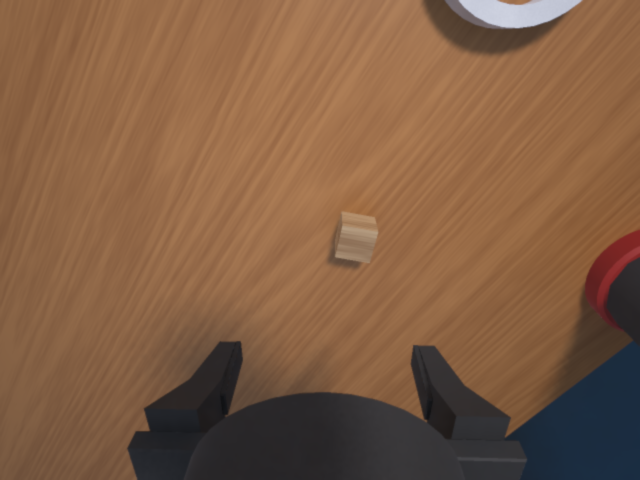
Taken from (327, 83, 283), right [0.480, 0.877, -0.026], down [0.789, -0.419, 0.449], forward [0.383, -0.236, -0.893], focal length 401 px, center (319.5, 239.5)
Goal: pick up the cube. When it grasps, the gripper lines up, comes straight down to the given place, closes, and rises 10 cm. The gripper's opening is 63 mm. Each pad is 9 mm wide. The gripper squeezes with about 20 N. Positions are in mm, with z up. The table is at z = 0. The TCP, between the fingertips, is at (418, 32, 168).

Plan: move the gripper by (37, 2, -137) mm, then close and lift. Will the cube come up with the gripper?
No.

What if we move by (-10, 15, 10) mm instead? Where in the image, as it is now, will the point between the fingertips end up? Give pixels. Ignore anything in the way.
(351, 336)

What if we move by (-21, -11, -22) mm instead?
(279, 288)

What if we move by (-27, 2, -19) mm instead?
(299, 269)

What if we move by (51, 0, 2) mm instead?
(384, 439)
